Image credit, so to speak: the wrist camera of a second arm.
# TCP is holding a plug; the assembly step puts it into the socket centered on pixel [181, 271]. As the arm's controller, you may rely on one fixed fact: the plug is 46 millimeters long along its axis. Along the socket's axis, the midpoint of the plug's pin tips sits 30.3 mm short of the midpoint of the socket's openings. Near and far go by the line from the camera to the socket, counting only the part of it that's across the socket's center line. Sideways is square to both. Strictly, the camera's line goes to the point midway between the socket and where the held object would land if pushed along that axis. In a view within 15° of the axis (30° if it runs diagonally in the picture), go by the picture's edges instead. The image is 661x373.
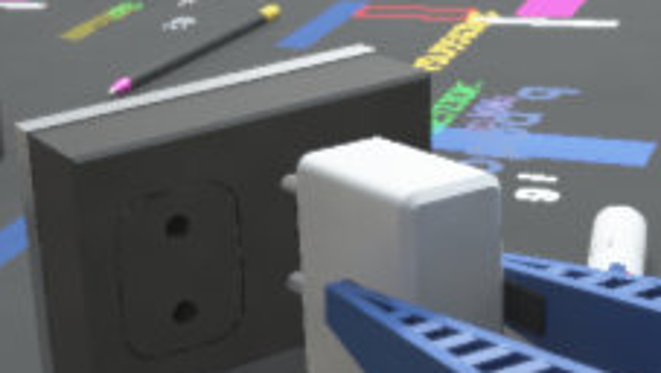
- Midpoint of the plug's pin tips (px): (291, 234)
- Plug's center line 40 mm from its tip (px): (435, 300)
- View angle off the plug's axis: 38°
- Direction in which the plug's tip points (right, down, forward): [-0.38, -0.16, 0.91]
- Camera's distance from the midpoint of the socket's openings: 29.4 cm
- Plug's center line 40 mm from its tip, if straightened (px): (434, 311)
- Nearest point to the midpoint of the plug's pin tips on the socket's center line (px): (263, 324)
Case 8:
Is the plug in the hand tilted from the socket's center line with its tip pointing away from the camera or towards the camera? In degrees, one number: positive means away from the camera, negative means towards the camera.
1
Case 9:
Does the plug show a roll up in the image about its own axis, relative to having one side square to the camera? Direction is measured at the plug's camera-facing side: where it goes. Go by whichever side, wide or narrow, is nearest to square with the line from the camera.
No
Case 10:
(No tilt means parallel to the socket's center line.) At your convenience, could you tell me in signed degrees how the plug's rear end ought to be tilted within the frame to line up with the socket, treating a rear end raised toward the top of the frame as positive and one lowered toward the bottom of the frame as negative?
-2°
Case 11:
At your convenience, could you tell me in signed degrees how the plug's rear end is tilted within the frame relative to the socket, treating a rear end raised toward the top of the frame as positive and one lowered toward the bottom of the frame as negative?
+2°
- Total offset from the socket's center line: 17.8 mm
